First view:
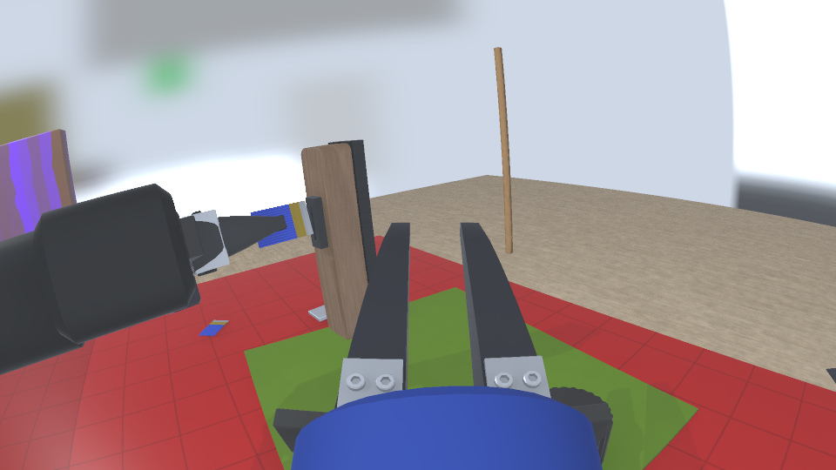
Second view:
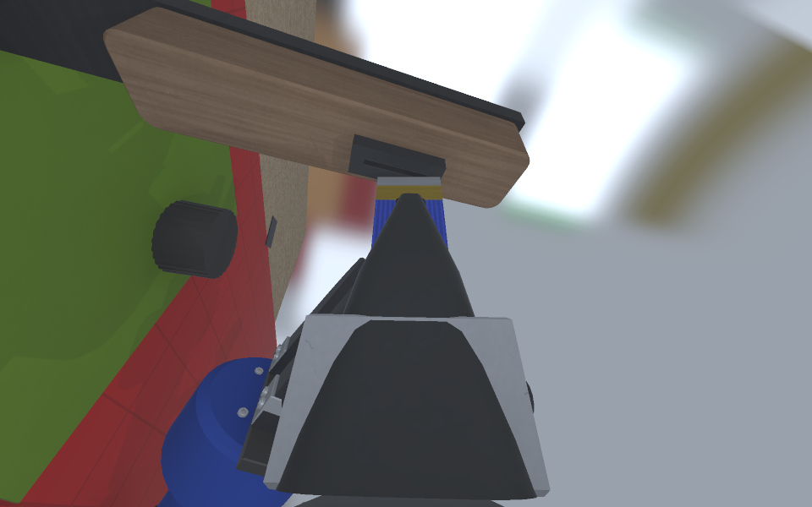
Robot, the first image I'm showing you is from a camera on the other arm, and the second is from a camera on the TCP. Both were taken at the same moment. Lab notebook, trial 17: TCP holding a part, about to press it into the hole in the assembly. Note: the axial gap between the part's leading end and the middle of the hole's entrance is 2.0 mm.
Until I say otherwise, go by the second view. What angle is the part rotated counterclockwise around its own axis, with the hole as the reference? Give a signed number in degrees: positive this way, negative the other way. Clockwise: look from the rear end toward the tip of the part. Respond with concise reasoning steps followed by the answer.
Across its tip, its midline runs from (378, 177) to (439, 177)
Matched to the hole, that would run from (378, 170) to (437, 184)
So it's rolled about 16° counterclockwise
So: +16
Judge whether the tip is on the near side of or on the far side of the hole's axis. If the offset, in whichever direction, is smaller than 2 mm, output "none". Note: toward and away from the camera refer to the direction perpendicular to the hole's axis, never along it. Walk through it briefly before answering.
The second view: tip at (408, 177), hole at (396, 170)
The first view: tip at (308, 217), hole at (312, 223)
Let g be the gap along the axis, d the offset away from the second view's camera, and s the offset to the right in the second view
s ≈ 3.9 mm
In the second view it looks 1.9 mm out along the axis: 0.6 g + 0.8 d - 0.03 s = 1.9
In the first view it looks 1.3 mm out along the axis: 0.9 g - 0.43 d = 1.3
Solving: g = 2.0 mm, d = 1.1 mm
So: none
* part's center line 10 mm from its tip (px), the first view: (292, 220)
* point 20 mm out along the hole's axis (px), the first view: (280, 232)
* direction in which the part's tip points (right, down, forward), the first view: [0.73, -0.23, 0.64]
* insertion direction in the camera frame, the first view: [0.73, -0.25, 0.63]
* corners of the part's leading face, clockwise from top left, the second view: (378, 177), (439, 176), (439, 178), (378, 178)
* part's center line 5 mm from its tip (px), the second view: (409, 188)
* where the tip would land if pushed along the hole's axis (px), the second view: (409, 173)
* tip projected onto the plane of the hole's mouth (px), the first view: (311, 216)
